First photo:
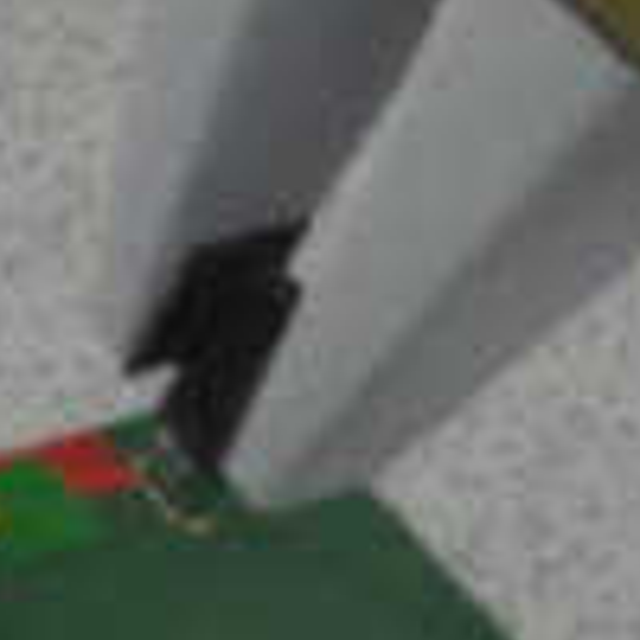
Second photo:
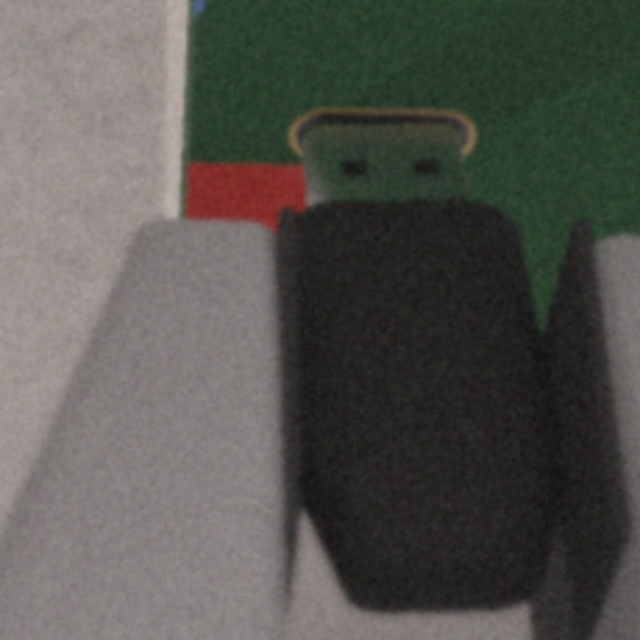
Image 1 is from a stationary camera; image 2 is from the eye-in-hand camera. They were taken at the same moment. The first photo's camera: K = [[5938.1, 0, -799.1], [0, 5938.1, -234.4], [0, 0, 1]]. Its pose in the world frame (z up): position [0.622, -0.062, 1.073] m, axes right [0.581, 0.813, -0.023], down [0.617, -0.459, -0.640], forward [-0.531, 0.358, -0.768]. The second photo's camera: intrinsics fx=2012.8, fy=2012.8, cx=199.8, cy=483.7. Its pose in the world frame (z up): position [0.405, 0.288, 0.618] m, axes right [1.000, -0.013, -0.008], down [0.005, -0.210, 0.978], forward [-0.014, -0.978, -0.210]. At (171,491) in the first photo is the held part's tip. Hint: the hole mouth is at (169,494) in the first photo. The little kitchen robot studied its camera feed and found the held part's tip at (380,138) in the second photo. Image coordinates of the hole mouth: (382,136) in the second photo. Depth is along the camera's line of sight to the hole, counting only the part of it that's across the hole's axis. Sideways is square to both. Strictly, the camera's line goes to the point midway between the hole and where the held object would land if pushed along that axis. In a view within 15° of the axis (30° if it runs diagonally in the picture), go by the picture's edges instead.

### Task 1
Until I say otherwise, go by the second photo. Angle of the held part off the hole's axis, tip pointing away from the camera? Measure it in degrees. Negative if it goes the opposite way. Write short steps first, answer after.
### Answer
Tip at (380,138)
20 mm back along its center line: (424,449)
If it were straight, that would be at (407,448)
The difference has a component of 3.3 px away from the camera
At about 12.96 px/mm, that's 3.3 / 12.96 = 0.3 mm
Its tail end leans asin(0.3 / 20) = 1° that way, so its tip points towards the camera
Final answer: -1
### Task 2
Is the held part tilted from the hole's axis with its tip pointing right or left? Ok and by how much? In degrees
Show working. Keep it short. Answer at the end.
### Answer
Tip at (380,138)
20 mm back along its center line: (424,449)
If it were straight, that would be at (407,448)
The difference has a component of 17.3 px right
At about 21.91 px/mm, that's 17.3 / 21.91 = 0.8 mm
Its tail end leans asin(0.8 / 20) = 2° that way, so its tip points left
Final answer: left, 2 degrees
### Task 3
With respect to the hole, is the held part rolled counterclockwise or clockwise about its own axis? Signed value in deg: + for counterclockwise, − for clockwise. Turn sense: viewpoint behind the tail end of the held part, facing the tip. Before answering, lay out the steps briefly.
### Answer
Across its tip, its midline runs from (301,139) to (459,138)
Matched to the hole, that would run from (301,139) to (459,138)
So it's rolled about 0°
Final answer: 0
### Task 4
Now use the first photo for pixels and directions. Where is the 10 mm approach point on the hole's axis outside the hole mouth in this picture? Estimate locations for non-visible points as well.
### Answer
(212,423)
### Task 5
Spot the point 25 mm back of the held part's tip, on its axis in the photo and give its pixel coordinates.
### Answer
(284,318)
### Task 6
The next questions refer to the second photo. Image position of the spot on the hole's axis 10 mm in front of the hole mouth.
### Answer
(395,281)
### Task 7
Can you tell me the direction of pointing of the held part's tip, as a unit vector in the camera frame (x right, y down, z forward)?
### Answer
[-0.05, -0.81, 0.58]
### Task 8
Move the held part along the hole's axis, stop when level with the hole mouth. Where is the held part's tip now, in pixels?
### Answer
(380,134)
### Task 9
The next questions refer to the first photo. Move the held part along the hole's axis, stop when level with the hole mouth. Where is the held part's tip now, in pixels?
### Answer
(170,493)
